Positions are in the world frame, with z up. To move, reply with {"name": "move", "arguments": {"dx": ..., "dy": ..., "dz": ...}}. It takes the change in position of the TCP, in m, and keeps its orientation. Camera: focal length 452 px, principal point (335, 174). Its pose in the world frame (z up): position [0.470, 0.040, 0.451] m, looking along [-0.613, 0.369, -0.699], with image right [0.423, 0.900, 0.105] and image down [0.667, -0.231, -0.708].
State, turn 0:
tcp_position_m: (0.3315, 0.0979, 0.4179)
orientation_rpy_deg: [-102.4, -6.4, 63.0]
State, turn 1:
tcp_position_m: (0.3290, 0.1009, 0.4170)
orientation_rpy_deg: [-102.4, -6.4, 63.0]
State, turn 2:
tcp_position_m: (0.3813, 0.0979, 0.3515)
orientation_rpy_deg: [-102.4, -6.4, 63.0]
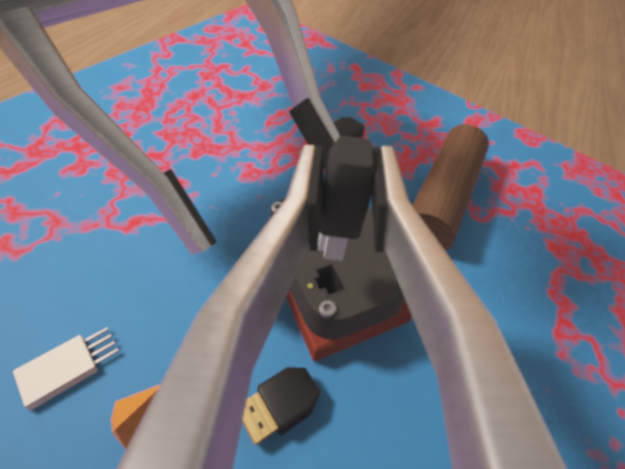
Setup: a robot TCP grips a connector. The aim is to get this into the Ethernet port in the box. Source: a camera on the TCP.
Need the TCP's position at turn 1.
(0.3290, 0.1009, 0.4170)
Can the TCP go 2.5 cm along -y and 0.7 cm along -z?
{"name": "move", "arguments": {"dx": 0.0000, "dy": -0.0250, "dz": -0.0070}}
